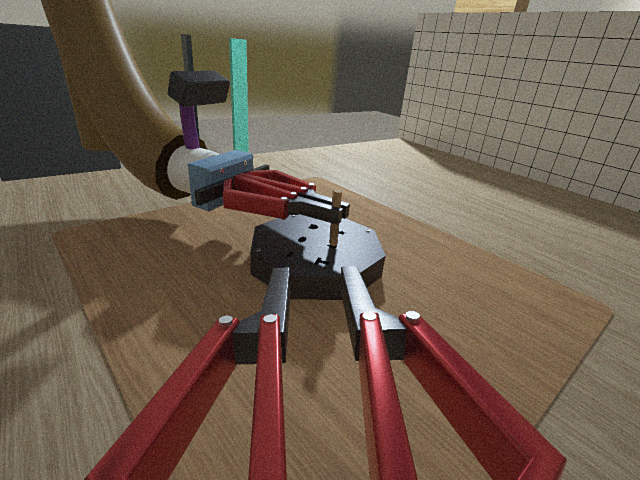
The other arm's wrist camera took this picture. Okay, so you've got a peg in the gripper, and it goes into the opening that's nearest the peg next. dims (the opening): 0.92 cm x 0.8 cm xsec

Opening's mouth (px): [332, 246]
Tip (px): [333, 244]
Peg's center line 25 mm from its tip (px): [335, 220]
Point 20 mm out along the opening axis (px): [334, 227]
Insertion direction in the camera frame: [-0.07, 0.88, 0.47]
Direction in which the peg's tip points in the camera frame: [-0.05, 0.87, 0.48]
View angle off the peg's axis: 60°
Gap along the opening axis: 2.7 mm
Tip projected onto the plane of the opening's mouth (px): [333, 246]
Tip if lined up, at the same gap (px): [332, 243]

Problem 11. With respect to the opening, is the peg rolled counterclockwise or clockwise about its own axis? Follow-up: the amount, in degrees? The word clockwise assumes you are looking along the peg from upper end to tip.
Hard to tell from this view: probably between 49° clockwise and 4° counterclockwise. I'd look again from closer, or from another side.

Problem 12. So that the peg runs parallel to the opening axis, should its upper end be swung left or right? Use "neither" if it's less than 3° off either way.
neither
